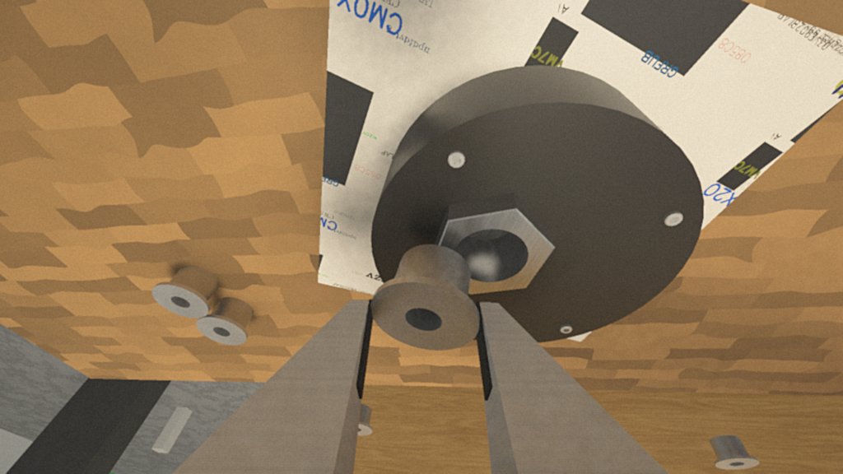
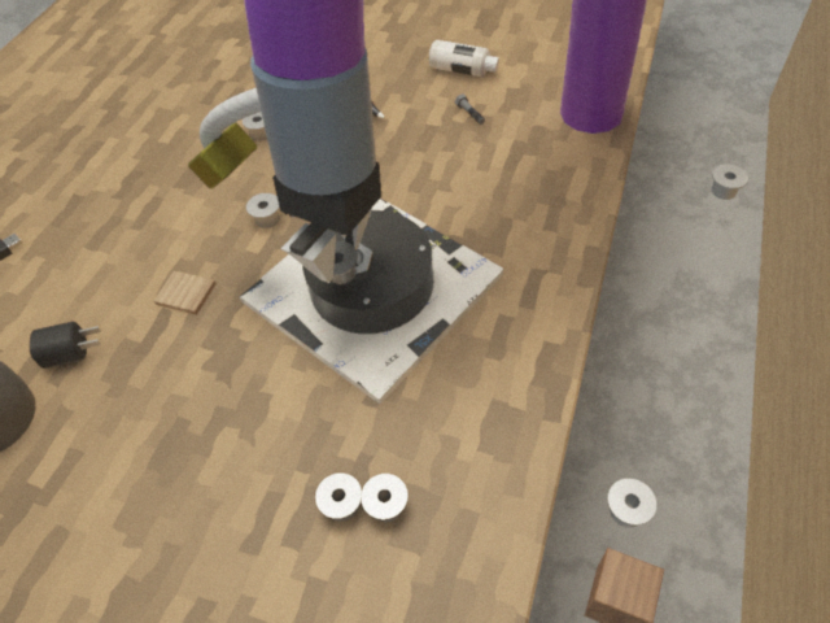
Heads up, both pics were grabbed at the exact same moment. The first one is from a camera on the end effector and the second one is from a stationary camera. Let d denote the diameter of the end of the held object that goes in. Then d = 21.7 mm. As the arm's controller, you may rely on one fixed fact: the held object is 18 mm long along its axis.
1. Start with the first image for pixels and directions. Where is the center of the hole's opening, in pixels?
[490, 257]

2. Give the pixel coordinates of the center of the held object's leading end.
[435, 271]

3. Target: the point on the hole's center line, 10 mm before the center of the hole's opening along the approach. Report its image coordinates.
[492, 282]

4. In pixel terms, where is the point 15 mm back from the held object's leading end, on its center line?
[425, 310]

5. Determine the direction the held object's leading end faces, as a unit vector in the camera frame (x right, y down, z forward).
[0.19, -0.66, 0.72]

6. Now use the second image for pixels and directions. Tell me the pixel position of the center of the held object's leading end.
[342, 271]

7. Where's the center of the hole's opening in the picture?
[349, 258]

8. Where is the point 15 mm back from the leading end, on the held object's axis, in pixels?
[338, 260]

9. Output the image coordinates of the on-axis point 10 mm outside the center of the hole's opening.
[347, 249]

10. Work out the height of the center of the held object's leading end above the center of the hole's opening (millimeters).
3.8 mm

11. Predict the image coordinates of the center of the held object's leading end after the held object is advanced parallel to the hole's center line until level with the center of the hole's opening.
[342, 274]

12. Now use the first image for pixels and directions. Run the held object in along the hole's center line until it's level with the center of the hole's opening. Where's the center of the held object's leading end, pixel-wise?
[435, 262]

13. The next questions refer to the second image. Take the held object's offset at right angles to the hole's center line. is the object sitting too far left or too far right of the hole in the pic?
too far left

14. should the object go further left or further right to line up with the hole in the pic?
further right

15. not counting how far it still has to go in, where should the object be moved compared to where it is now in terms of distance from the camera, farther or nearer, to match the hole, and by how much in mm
farther, 15.0 mm

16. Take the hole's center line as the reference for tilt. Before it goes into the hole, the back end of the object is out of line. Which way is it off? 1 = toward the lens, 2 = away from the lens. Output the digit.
1

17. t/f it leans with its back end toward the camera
true

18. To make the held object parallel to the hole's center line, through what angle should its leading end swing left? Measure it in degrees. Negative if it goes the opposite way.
4
